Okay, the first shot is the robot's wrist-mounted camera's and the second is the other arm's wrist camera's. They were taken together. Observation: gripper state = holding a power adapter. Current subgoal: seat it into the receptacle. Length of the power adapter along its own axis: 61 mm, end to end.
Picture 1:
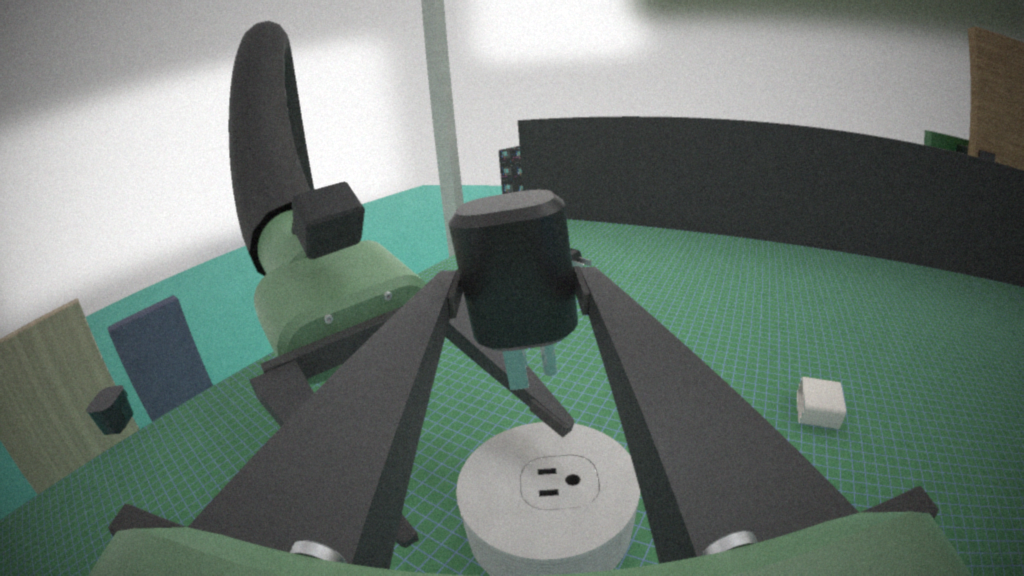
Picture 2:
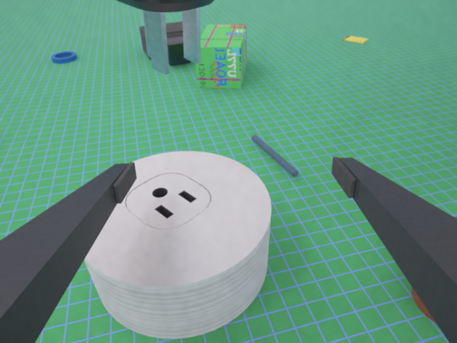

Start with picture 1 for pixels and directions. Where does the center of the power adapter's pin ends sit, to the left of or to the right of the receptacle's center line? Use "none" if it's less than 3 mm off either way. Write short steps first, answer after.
Lower end at (534, 375), receptacle at (559, 481)
Gap along the axis ≈ 60.9 mm
Pushed straight in, it lands at (541, 486)
Its miss has a component of 18.8 px to the left
Scale that way ≈ 2.3 px/mm
Offset = 18.8 / 2.3 = 8.2 mm
Answer: Left
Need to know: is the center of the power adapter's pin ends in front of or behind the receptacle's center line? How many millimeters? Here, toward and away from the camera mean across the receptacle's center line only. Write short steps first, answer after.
Picture 1: lower end at (534, 375), receptacle at (559, 481)
Picture 2: lower end at (166, 61), receptacle at (168, 198)
Let g be the gap along the axis, d the offset away from picture 1's camera, and s the offset to the right in picture 1
s ≈ -8.2 mm
In picture 1 it looks 36.9 mm out along the axis: 0.64 g + 0.77 d + 0.03 s = 36.9
In picture 2 it looks 42.8 mm out along the axis: 0.76 g - 0.33 d + 0.56 s = 42.8
Solving: g = 61.2 mm, d = -2.6 mm
Answer: In front, 2.6 mm
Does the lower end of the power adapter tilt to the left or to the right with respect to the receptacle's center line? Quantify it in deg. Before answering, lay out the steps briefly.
Lower end at (534, 375)
50 mm back along its center line: (511, 238)
If it were straight, that would be at (524, 236)
The difference has a component of 13.4 px to the left
At about 3.35 px/mm, that's 13.4 / 3.35 = 4.0 mm
Its upper end leans asin(4.0 / 50) = 5° that way, so its lower end points to the right
Answer: Right, 5°
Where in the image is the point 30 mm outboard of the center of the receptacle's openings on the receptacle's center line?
(558, 433)
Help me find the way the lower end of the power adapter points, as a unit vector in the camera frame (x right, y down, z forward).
[0.16, 0.91, 0.39]
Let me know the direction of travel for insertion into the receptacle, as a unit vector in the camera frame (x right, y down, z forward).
[0.08, 0.92, 0.39]
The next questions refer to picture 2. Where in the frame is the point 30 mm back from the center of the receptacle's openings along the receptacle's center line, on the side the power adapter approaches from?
(158, 139)
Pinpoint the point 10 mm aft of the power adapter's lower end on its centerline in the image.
(164, 28)
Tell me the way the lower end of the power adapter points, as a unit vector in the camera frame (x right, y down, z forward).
[-0.04, 0.77, 0.64]
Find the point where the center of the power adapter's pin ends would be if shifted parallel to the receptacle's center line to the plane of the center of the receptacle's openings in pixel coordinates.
(185, 204)
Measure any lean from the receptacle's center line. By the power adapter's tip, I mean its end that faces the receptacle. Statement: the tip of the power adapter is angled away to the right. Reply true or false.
false
